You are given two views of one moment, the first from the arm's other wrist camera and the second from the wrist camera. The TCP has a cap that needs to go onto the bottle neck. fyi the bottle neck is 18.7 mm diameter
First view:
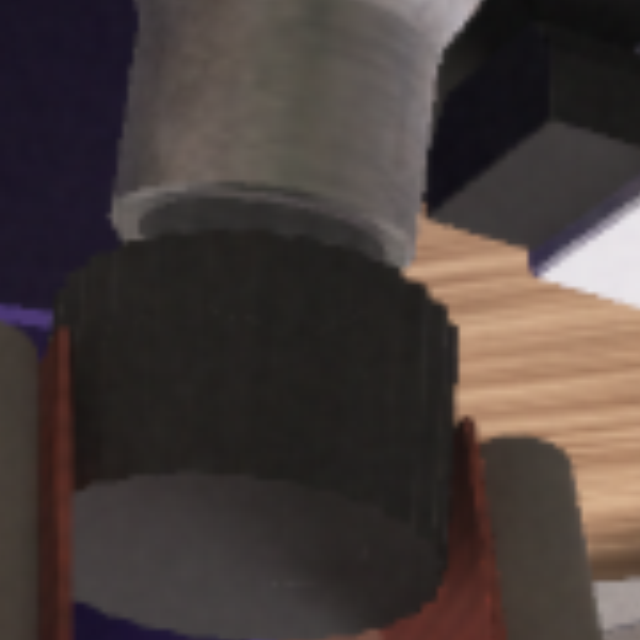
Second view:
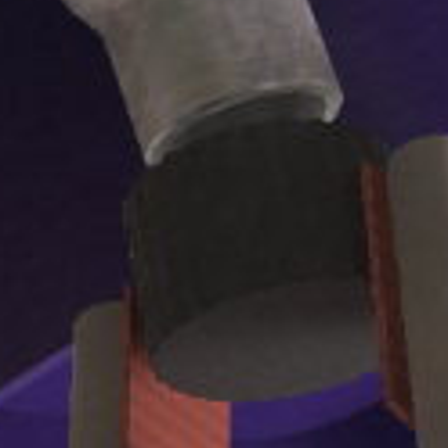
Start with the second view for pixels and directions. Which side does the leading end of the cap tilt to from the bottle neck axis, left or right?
right
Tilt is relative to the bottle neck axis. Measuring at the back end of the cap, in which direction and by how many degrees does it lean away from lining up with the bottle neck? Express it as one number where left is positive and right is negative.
+6°
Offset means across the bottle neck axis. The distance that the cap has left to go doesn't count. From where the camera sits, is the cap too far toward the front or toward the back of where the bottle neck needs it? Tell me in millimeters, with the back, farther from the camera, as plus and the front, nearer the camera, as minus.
-1 mm
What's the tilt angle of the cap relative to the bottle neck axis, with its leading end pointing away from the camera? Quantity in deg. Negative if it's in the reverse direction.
10
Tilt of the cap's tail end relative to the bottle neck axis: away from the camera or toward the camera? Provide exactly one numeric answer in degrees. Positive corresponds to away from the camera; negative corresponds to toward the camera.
-10
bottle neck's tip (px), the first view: (262, 243)
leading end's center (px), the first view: (255, 333)
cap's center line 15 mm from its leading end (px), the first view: (233, 563)
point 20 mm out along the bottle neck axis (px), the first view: (219, 562)
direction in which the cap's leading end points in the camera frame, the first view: [0.08, -0.91, 0.42]
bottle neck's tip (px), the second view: (246, 133)
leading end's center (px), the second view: (260, 191)
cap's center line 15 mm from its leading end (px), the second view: (293, 343)
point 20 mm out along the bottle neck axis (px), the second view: (318, 335)
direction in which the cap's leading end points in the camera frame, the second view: [-0.20, -0.89, 0.41]
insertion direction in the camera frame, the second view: [-0.33, -0.91, 0.24]
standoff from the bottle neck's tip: 6 mm
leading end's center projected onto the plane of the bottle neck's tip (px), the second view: (238, 131)
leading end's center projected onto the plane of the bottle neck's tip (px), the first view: (268, 237)
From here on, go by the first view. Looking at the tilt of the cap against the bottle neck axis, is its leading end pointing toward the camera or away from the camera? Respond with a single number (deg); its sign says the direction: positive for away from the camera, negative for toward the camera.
12
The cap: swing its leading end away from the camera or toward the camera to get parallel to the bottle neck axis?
toward
